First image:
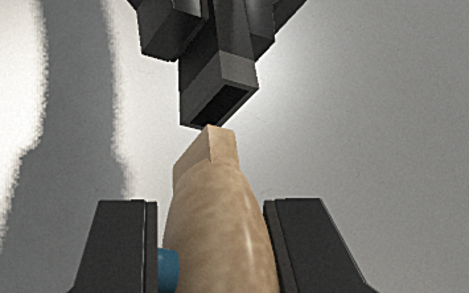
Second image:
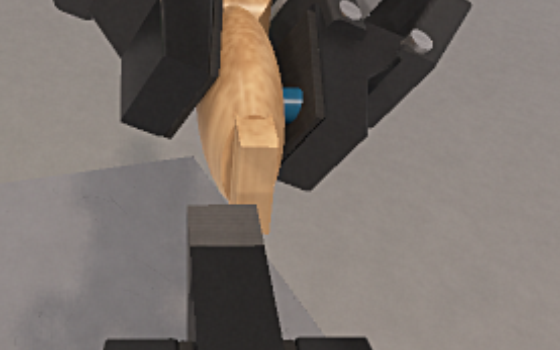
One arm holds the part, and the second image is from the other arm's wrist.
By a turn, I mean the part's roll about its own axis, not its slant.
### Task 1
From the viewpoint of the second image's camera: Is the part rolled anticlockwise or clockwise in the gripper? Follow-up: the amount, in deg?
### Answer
22.4° anticlockwise
